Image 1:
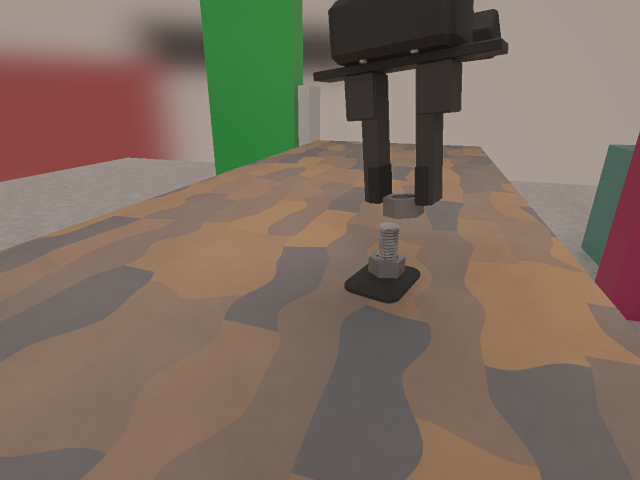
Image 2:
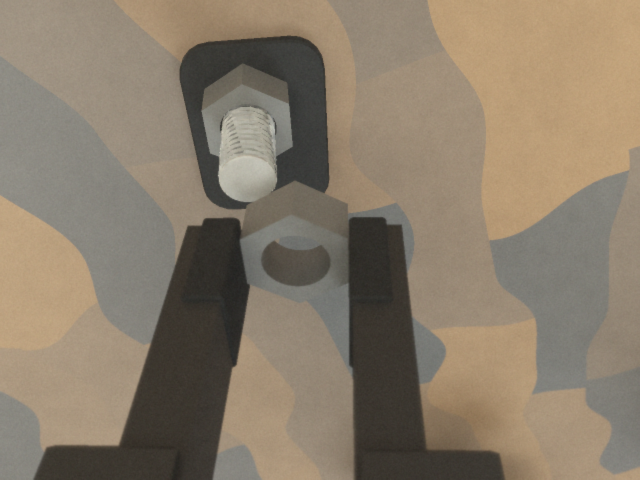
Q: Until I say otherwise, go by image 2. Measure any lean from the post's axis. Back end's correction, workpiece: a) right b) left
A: a
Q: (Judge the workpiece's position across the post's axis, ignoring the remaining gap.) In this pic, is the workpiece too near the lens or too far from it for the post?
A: Too far
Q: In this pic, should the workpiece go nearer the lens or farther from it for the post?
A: Nearer
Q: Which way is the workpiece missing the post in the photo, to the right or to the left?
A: It's missing it to the right.
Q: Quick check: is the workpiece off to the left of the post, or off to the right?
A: It's off to the right.
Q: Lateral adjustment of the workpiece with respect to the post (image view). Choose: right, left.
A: Left
